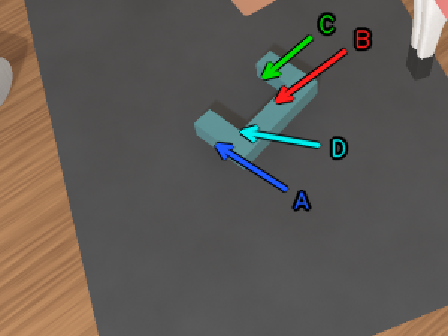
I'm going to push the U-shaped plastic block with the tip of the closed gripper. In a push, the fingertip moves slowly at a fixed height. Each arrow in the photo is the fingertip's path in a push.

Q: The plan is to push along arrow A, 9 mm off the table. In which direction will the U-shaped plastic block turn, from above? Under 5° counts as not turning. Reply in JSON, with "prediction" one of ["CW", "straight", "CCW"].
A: {"prediction": "CW"}
